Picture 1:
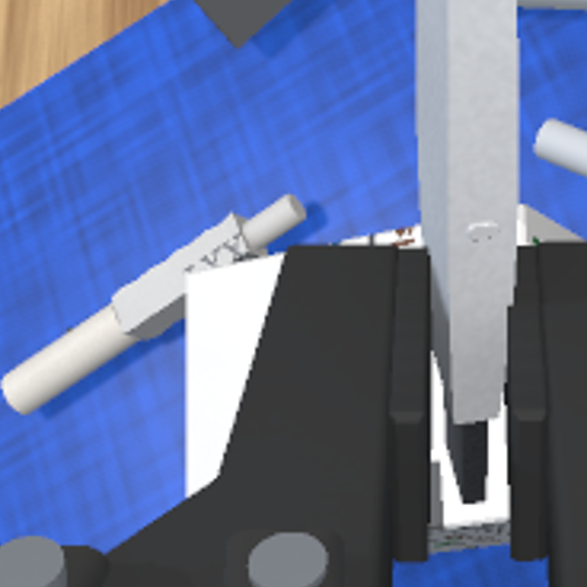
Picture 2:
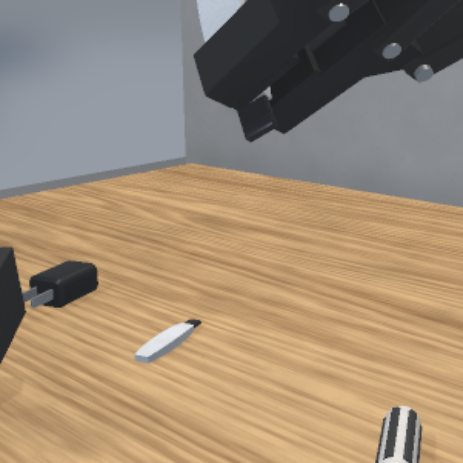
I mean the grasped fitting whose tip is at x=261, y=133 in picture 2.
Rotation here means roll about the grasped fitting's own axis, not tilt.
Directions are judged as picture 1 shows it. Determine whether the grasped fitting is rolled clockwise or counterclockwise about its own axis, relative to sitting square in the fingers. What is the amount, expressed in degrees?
11 deg counterclockwise
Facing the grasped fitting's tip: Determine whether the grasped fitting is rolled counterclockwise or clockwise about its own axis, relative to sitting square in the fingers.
Clockwise
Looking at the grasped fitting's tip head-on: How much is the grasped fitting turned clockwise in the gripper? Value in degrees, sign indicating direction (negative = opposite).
11
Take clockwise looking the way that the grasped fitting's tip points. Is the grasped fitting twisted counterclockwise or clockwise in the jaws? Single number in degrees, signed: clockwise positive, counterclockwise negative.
-11
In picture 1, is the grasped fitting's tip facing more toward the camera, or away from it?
Away
